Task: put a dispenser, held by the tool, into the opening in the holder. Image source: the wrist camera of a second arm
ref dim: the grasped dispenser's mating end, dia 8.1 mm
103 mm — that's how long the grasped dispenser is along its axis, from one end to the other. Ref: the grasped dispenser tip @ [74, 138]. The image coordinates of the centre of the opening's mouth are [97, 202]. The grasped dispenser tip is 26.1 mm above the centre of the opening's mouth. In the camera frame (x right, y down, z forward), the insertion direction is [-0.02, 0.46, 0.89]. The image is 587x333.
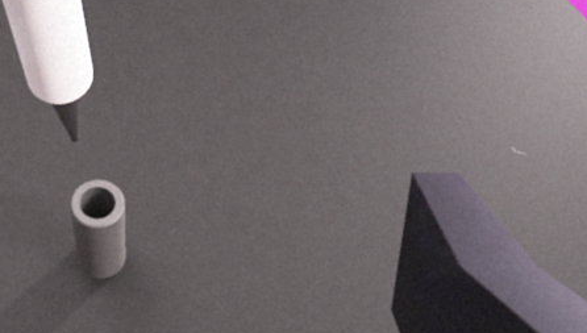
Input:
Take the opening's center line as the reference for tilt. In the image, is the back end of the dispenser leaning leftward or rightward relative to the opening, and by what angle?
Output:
Leftward, 3°
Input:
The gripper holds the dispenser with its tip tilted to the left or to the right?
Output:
The tip is tilted to the right.
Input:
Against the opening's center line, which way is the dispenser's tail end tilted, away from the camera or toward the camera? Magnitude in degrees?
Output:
toward, 5°
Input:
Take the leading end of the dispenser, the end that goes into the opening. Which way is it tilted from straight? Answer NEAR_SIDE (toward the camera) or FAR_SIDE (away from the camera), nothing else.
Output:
FAR_SIDE
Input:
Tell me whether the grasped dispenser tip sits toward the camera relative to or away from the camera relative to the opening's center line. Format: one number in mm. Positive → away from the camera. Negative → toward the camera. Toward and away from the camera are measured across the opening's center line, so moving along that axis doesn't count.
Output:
2.8
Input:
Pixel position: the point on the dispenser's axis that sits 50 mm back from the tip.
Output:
[44, 11]
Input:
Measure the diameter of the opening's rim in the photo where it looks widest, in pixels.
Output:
36 px
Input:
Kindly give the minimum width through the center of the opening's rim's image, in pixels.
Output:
32 px
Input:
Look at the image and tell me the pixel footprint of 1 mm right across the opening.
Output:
4.1
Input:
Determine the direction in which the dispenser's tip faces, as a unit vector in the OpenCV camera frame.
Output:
[0.03, 0.38, 0.92]
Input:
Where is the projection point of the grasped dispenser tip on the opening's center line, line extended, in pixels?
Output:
[93, 148]
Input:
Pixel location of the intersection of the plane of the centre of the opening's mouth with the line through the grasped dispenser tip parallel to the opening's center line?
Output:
[80, 193]
